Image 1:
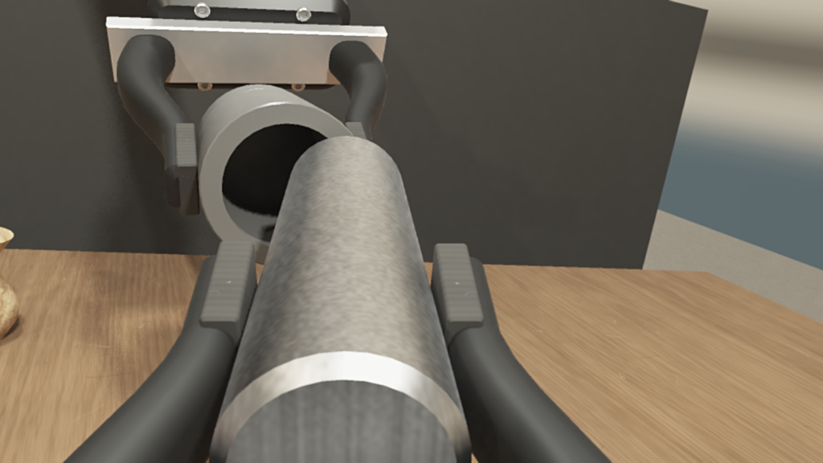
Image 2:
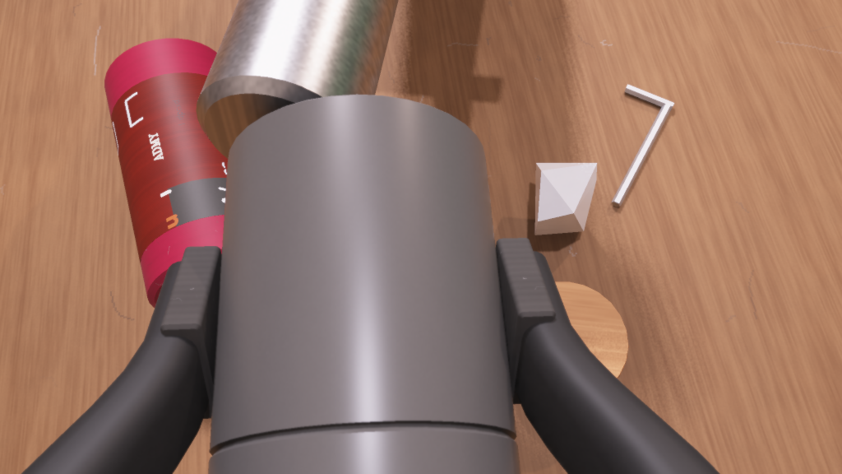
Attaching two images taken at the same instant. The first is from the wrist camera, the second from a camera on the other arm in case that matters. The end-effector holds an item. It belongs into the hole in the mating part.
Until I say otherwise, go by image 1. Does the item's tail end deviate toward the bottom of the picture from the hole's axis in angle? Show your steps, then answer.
Tip at (346, 190)
50 mm back along its center line: (345, 266)
If it were straight, that would be at (403, 244)
The difference has a component of 18.4 px toward the bottom of the picture
At about 5.01 px/mm, that's 18.4 / 5.01 = 3.7 mm
Its tail end leans asin(3.7 / 50) = 4° that way, so its tip points toward the top of the picture
Final answer: Yes

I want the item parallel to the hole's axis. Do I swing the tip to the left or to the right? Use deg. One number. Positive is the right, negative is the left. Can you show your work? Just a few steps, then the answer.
Tip at (346, 190)
50 mm back along its center line: (345, 266)
If it were straight, that would be at (403, 244)
The difference has a component of 56.8 px to the left
At about 5.13 px/mm, that's 56.8 / 5.13 = 11.1 mm
Its tail end leans asin(11.1 / 50) = 13° that way, so its tip points to the right
Final answer: -13
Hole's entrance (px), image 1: (287, 187)
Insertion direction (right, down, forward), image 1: [-0.30, -0.26, 0.92]
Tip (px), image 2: (276, 142)
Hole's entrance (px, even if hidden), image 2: (358, 168)
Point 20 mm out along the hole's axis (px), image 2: (356, 74)
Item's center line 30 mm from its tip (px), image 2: (315, 21)
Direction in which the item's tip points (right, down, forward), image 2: [-0.16, 0.86, -0.49]
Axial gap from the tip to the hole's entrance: 5.5 mm
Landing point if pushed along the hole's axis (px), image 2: (275, 170)
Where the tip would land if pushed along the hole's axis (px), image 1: (341, 185)
